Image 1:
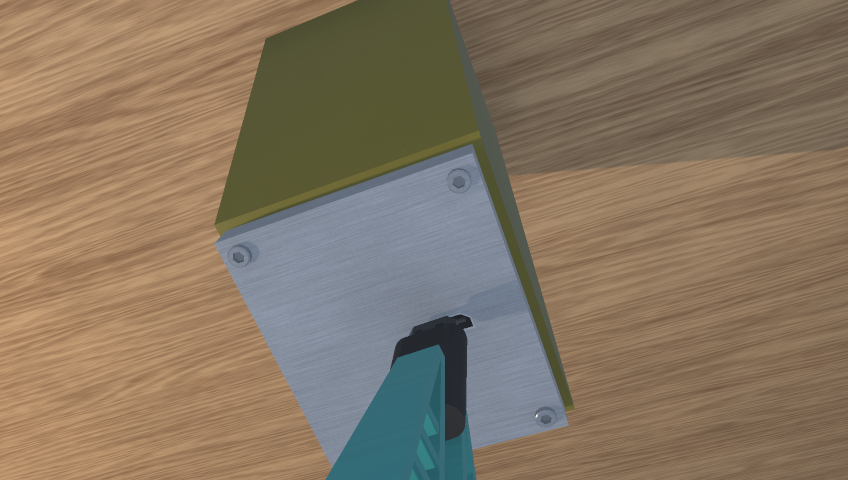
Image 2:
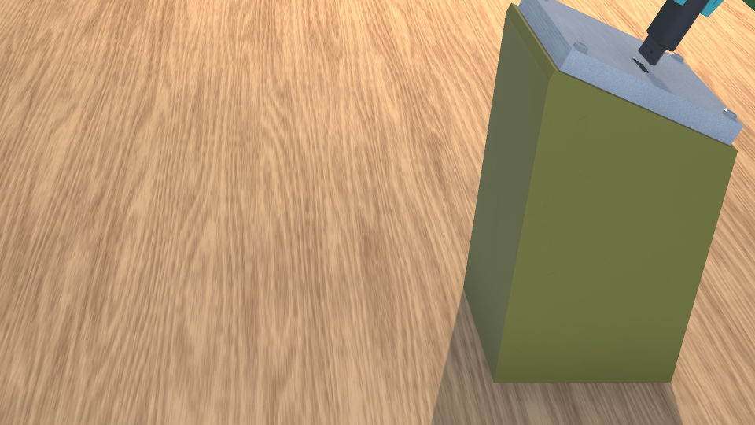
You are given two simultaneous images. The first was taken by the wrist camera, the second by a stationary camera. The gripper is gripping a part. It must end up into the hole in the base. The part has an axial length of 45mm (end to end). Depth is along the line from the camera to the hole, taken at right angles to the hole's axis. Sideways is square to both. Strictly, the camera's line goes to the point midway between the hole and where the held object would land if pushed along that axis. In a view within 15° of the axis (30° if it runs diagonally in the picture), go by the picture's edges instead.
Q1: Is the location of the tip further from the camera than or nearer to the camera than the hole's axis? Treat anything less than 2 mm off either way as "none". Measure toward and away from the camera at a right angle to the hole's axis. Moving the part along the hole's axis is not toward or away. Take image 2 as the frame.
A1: Further
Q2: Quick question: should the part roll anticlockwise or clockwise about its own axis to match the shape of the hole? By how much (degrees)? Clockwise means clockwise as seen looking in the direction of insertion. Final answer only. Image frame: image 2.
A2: Clockwise, 2.0°
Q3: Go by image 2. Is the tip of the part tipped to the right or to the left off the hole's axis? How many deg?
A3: Left, 1.8°
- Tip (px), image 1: (433, 327)
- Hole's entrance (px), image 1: (446, 326)
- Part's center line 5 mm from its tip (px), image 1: (431, 336)
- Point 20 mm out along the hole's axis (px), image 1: (444, 365)
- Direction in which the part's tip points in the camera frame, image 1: [0.08, -0.35, 0.93]
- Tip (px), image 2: (647, 59)
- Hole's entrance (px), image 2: (641, 66)
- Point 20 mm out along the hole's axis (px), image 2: (666, 25)
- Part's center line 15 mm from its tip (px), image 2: (667, 29)
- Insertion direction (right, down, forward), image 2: [-0.44, 0.80, 0.42]
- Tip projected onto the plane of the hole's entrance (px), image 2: (643, 65)
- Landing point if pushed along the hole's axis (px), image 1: (433, 322)
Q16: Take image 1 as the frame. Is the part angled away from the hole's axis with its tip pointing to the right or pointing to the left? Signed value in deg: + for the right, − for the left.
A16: 0.7
